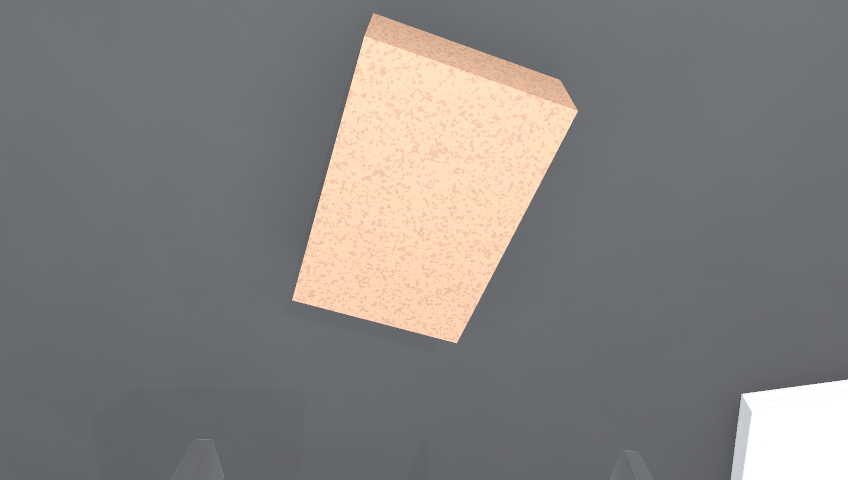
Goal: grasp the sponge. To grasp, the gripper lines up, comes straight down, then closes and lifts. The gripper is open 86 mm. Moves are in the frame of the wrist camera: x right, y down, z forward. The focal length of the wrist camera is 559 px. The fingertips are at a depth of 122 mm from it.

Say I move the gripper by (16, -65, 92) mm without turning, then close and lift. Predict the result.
A finger hits the sponge on the way in.
